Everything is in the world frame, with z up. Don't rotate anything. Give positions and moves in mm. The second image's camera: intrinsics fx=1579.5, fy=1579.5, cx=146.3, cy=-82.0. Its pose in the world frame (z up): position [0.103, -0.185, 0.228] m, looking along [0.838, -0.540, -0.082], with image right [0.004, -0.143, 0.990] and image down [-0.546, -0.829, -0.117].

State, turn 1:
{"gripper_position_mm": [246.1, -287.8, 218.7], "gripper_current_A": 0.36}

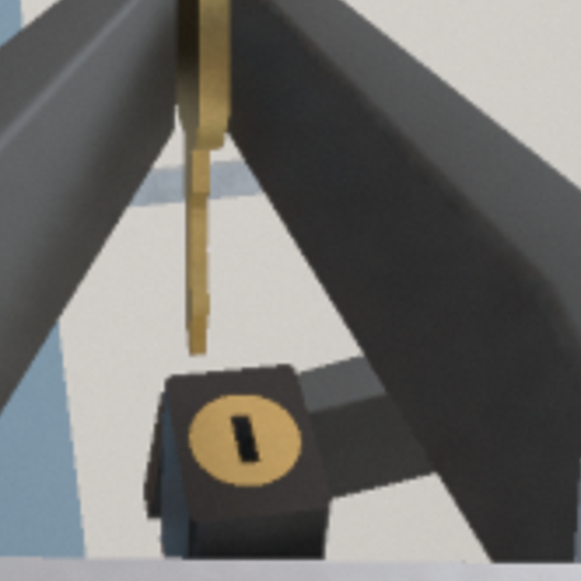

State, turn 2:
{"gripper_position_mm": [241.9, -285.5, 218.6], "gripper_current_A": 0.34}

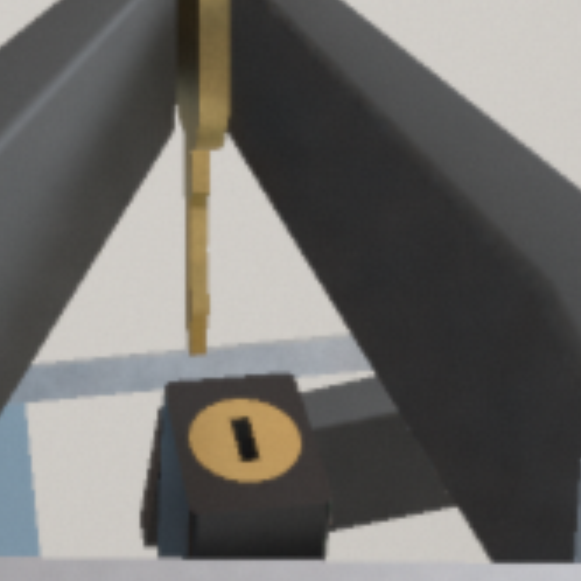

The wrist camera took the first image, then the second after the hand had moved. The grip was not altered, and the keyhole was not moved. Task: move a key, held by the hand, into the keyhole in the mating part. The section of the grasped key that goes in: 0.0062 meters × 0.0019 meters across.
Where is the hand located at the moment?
[241.9, -285.5, 218.6]
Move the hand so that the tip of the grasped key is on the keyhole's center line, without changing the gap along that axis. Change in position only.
[-6.8, -0.1, 5.4]
